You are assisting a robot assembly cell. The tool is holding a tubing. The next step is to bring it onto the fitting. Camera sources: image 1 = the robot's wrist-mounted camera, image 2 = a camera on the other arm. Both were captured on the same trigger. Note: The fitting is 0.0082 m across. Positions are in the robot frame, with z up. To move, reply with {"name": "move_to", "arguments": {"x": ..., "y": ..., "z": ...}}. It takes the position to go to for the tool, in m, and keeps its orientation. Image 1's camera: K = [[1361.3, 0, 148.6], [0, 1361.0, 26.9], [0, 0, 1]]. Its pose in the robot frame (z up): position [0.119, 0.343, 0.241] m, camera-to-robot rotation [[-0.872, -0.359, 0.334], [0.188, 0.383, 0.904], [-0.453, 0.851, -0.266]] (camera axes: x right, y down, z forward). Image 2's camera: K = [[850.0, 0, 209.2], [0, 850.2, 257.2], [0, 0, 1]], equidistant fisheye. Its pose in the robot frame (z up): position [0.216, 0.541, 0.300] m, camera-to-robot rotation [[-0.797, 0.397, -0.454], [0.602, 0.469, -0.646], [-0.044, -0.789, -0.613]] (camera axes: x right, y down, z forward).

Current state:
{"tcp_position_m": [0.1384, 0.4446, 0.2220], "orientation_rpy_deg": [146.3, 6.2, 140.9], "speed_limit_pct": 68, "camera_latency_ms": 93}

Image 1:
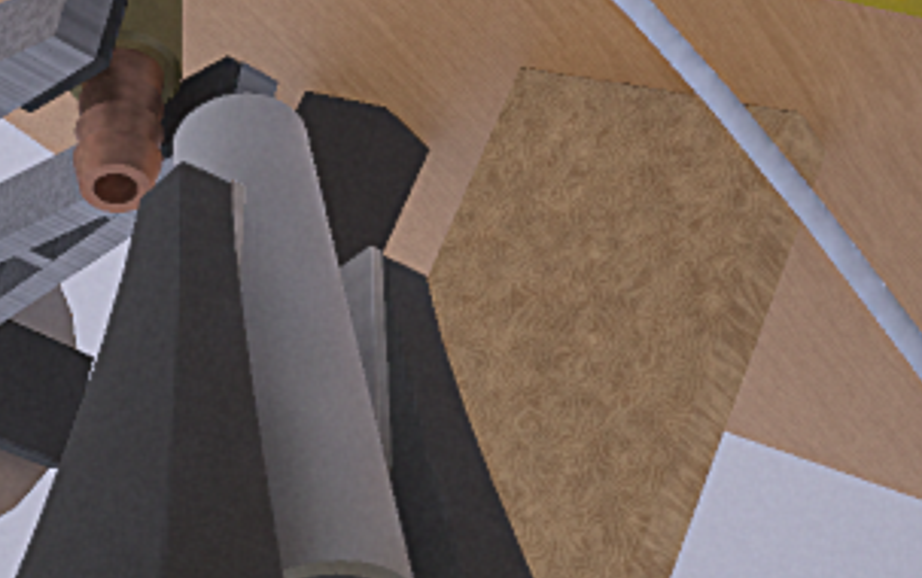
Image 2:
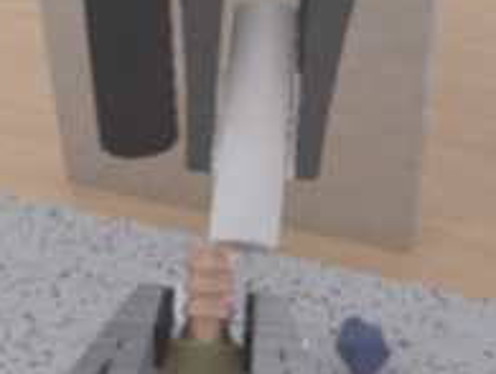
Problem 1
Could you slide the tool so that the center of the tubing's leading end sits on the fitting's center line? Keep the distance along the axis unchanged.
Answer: {"name": "move_to", "arguments": {"x": 0.1474, "y": 0.4487, "z": 0.2298}}
